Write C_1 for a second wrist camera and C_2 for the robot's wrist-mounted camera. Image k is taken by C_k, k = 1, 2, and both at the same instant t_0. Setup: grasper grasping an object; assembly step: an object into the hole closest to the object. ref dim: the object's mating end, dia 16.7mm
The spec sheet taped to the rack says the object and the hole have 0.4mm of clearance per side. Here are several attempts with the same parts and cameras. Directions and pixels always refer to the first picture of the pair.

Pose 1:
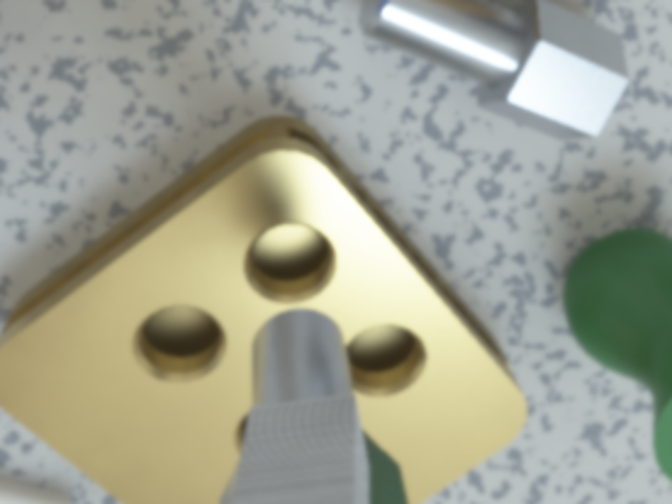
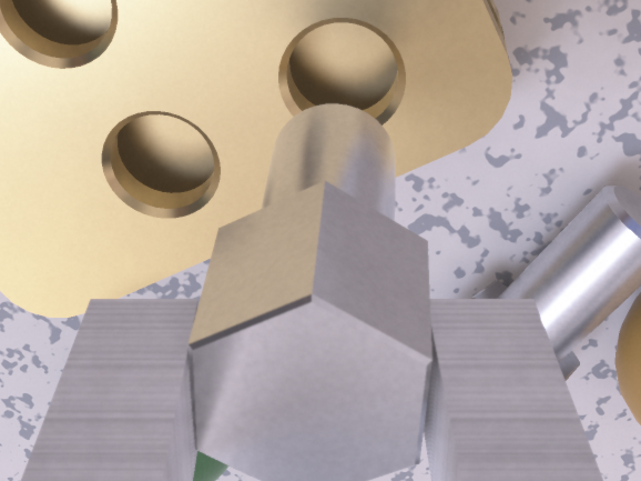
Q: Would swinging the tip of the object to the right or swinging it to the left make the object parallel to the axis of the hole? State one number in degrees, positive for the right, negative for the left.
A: 0
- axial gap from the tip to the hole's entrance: 25.6 mm

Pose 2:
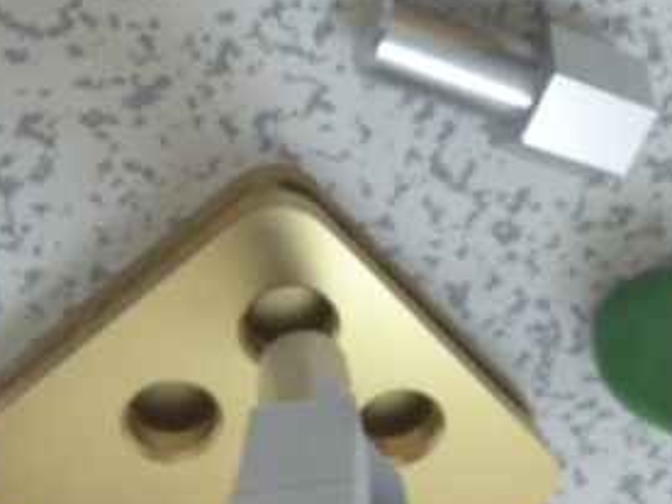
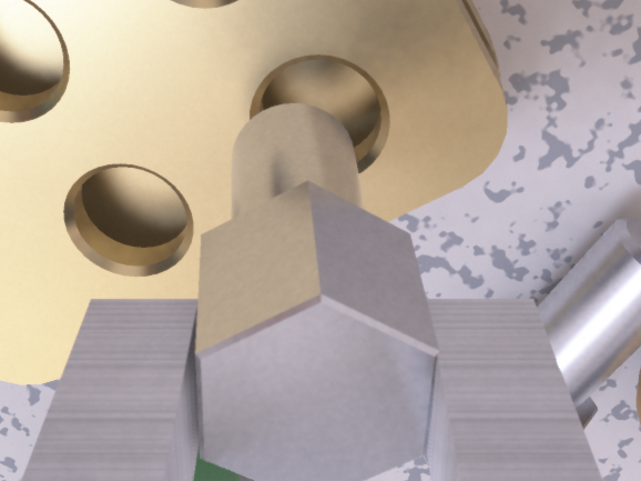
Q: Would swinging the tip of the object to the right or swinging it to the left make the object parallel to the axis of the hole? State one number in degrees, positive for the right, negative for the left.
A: -1
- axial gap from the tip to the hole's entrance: 7.6 mm

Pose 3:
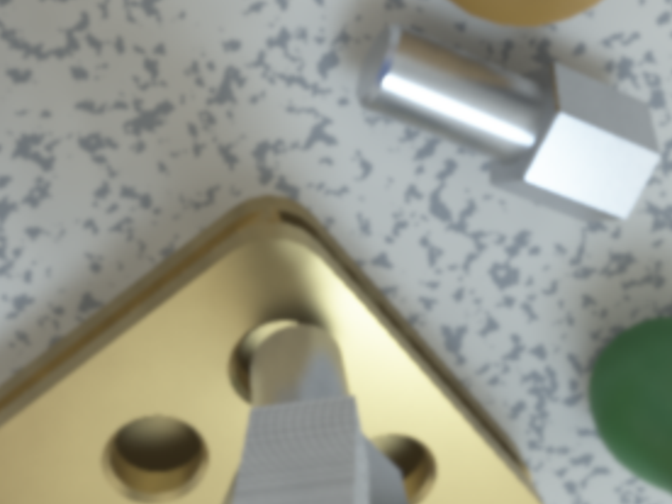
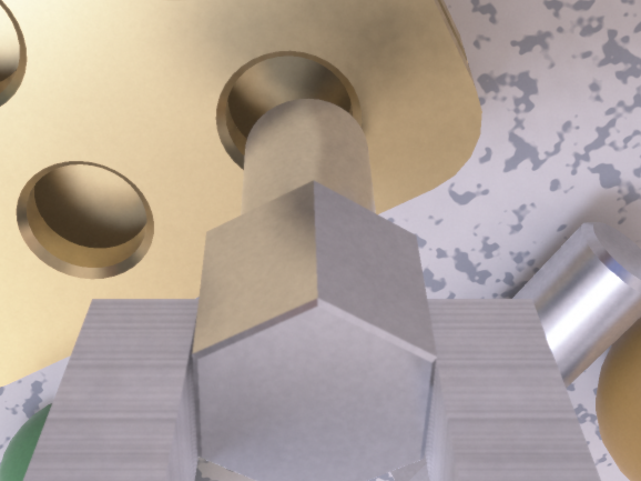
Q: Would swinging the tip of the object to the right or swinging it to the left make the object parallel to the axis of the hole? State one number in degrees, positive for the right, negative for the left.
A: +1
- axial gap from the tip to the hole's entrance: 2.7 mm
